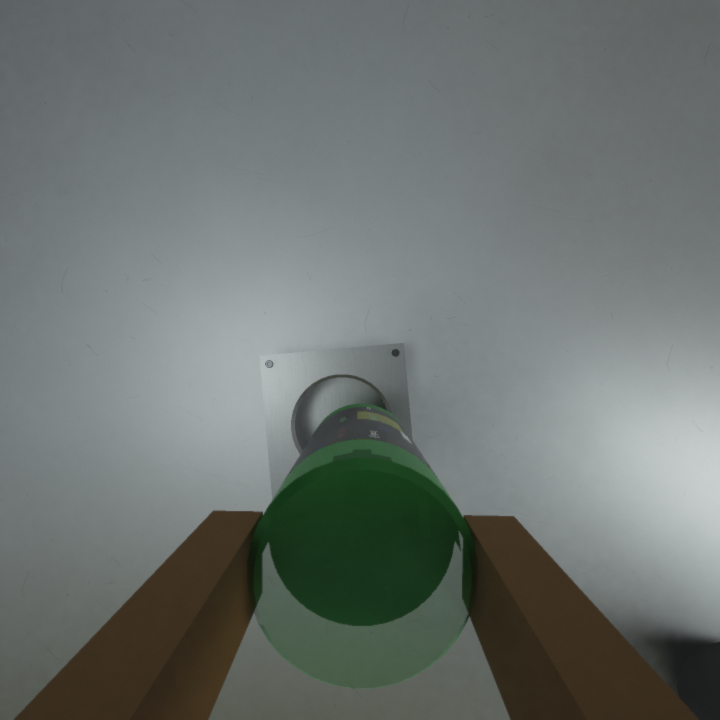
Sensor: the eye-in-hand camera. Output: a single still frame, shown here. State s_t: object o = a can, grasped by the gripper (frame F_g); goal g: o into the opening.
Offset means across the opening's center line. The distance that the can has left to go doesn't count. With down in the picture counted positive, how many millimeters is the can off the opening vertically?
8 mm
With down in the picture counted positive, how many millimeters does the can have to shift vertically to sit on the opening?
-8 mm
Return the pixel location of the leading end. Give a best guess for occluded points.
[360, 453]
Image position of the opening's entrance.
[342, 425]
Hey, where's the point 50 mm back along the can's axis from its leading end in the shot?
[361, 491]
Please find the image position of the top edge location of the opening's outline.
[342, 377]
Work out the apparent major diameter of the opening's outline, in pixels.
95 px
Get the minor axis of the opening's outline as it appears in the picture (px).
95 px
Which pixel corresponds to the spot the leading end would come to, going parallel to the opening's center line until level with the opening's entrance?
[360, 438]
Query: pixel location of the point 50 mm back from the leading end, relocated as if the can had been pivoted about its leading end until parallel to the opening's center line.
[361, 491]
